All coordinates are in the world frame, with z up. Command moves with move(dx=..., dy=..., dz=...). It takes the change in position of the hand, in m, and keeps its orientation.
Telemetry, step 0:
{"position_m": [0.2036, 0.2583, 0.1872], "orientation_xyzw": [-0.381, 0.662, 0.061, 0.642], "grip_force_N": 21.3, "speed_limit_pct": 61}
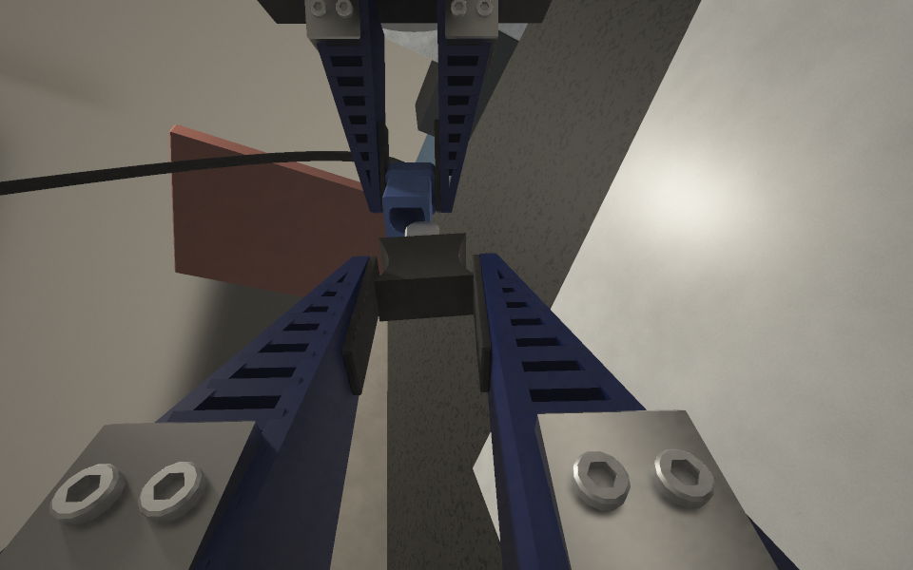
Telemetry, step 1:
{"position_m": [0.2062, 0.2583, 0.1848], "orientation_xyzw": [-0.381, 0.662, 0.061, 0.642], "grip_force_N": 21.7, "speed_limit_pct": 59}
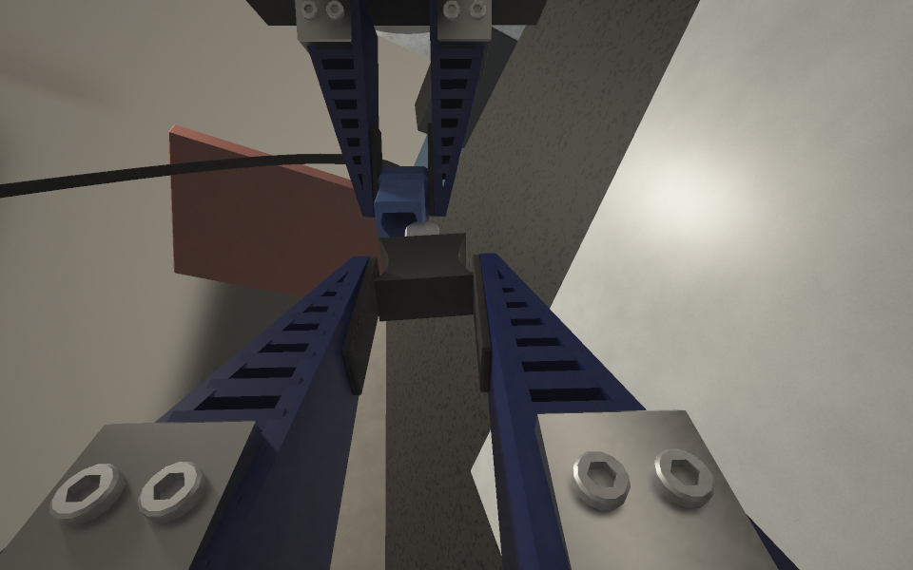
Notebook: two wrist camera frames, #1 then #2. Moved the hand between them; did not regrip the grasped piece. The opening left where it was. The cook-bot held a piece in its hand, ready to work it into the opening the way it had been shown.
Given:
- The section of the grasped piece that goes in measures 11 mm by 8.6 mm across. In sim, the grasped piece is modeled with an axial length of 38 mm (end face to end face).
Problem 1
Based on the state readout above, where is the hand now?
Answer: [0.2062, 0.2583, 0.1848]
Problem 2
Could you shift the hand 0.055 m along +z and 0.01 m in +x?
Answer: move(dx=0.0100, dy=0.0000, dz=0.0550)
